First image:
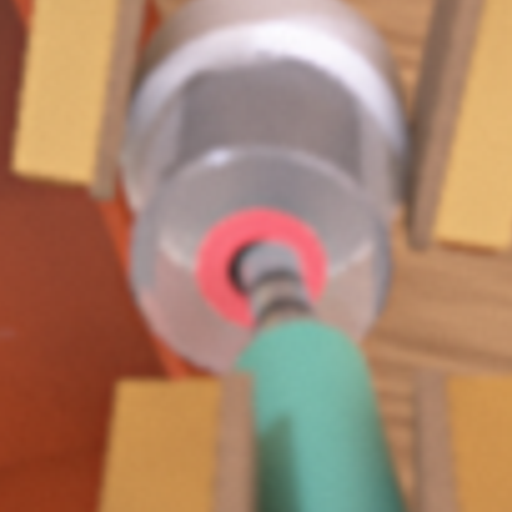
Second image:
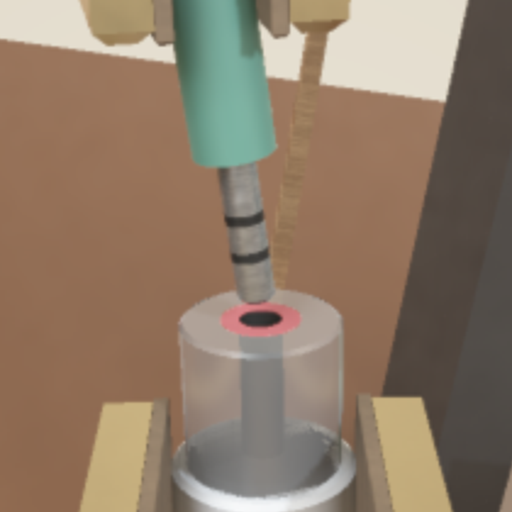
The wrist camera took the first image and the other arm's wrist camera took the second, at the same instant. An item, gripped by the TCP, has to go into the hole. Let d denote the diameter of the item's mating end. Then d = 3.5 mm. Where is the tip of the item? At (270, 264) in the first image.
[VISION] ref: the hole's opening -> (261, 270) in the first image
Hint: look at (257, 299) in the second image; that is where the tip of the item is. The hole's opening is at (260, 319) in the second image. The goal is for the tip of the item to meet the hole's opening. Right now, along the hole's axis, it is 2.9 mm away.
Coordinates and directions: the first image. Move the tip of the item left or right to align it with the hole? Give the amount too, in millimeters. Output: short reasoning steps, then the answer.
Tip at (270, 264), hole at (261, 270)
Gap along the axis ≈ 2.9 mm
Pushed straight in, it lands at (271, 242)
Its miss has a component of 9.3 px right
Scale that way ≈ 17.17 px/mm
Offset = 9.3 / 17.17 = 0.5 mm
=> left, 0.5 mm

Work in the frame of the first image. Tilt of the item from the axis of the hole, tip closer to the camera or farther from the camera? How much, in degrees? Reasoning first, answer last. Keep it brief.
Tip at (270, 264)
20 mm back along its center line: (313, 440)
If it were straight, that would be at (265, 440)
The difference has a component of 0.2 px farther from the camera
At about 17.13 px/mm, that's 0.2 / 17.13 = 0.0 mm
Its tail end leans asin(0.0 / 20) = 0° that way
=> 0°

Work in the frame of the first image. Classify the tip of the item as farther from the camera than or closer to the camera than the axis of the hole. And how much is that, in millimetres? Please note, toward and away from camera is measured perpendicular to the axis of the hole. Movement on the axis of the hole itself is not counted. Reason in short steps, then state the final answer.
The first image: tip at (270, 264), hole at (261, 270)
The second image: tip at (257, 299), hole at (260, 319)
Let g be the gap along the axis, d the offset away from the first image's camera, and s the offset to the right in the first image
s ≈ 0.5 mm
In the first image it looks -0.4 mm out along the axis: 0.45 g + 0.89 d = -0.4
In the second image it looks 1.8 mm out along the axis: 0.91 g + 0.41 d - 0.05 s = 1.8
Solving: g = 2.9 mm, d = -1.9 mm
=> closer, 1.9 mm

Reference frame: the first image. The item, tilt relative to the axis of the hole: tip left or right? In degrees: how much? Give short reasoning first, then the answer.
Tip at (270, 264)
20 mm back along its center line: (313, 440)
If it were straight, that would be at (265, 440)
The difference has a component of 48.6 px right
At about 19.83 px/mm, that's 48.6 / 19.83 = 2.5 mm
Its tail end leans asin(2.5 / 20) = 7° that way, so its tip points left
=> left, 7°
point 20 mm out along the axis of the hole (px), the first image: (254, 442)
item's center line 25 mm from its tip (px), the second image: (214, 23)
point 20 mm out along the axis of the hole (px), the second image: (256, 108)
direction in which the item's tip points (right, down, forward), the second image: [0.14, 0.87, 0.47]
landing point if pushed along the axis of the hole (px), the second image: (257, 327)

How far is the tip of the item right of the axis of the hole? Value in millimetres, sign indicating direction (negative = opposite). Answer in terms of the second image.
-0.3

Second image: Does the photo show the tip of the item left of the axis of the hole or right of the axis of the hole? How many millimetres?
left, 0.3 mm

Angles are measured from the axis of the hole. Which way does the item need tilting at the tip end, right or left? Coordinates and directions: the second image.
Left
